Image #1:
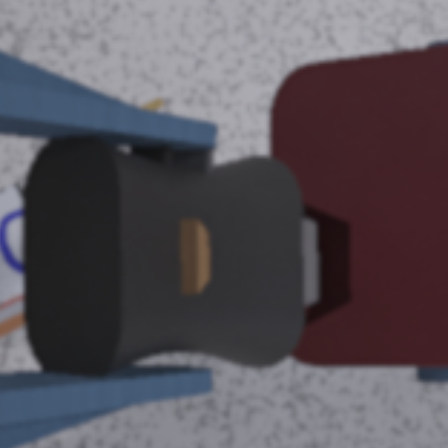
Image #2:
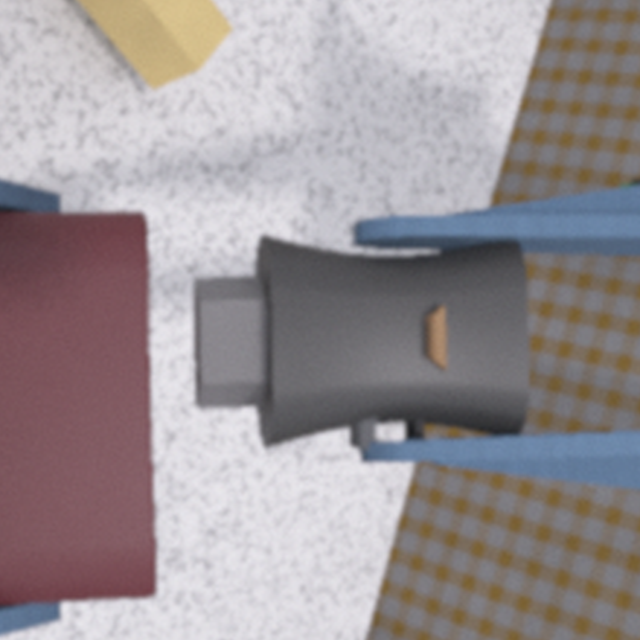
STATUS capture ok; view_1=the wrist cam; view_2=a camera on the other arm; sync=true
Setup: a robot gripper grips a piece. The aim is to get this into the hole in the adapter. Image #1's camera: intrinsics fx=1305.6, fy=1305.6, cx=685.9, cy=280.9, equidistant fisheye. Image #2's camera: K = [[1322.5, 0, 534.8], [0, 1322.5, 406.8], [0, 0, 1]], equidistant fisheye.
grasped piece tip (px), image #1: (293, 262)
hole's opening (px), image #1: (323, 263)
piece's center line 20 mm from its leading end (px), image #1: (173, 260)
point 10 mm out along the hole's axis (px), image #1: (270, 262)
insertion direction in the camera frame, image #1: [0.33, 0.00, 0.94]
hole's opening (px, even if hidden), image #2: (138, 344)
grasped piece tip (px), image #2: (196, 342)
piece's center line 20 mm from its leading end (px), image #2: (382, 339)
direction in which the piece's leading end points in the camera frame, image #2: [-0.94, 0.03, -0.34]
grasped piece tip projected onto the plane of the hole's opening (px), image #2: (138, 344)
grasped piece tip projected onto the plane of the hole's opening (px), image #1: (324, 263)
